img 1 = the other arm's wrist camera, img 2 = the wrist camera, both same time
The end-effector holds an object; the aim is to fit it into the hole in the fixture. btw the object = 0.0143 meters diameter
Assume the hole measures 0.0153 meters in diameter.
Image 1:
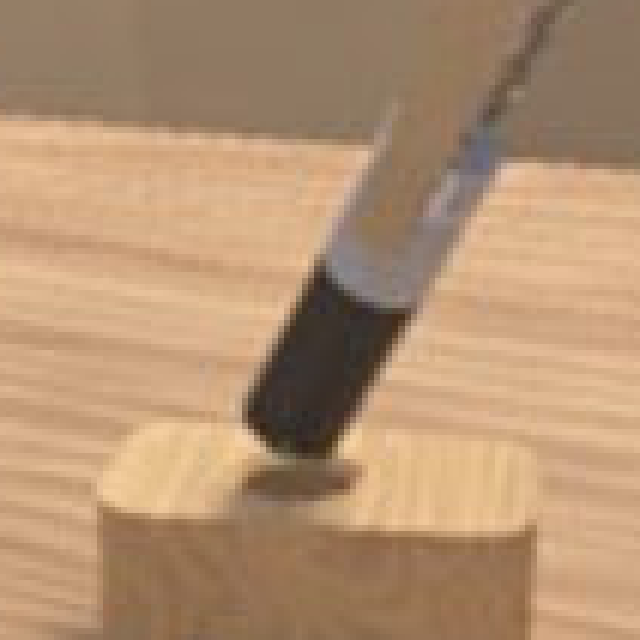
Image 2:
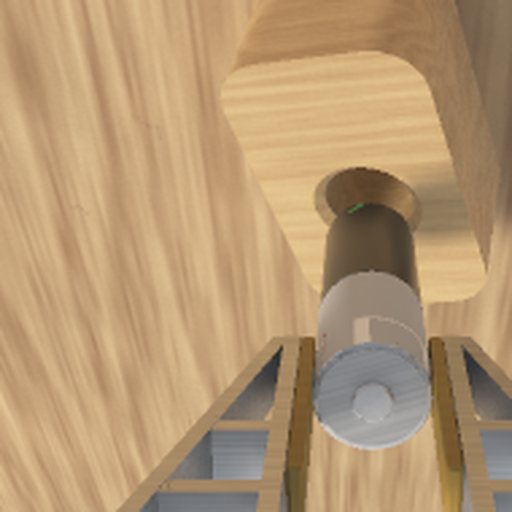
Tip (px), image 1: (289, 425)
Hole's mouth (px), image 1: (296, 474)
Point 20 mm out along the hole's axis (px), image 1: (297, 334)
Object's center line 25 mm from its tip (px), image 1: (364, 289)
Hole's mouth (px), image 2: (367, 206)
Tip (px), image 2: (369, 243)
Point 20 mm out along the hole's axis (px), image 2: (344, 300)
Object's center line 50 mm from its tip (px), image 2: (372, 398)
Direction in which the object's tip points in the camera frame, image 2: [0.00, -0.34, 0.94]
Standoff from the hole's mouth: 7.6 mm
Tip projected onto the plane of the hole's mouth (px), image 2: (377, 209)
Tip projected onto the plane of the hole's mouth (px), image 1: (289, 478)
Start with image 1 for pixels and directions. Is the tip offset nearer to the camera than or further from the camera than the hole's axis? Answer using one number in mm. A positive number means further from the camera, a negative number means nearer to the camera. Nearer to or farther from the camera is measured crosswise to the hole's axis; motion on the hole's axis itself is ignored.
-1.5
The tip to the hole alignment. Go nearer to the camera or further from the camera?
Further
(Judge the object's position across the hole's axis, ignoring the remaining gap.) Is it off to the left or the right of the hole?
left
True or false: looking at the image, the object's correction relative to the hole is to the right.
True
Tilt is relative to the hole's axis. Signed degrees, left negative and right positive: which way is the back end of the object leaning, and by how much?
+22°
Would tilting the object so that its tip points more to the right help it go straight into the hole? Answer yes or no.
yes
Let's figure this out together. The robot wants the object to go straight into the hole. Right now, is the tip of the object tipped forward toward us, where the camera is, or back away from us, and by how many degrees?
Back away from us, 21 degrees.
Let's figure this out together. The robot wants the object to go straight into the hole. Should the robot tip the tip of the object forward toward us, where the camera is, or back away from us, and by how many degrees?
Forward toward us, 21 degrees.
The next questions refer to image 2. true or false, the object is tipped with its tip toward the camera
false
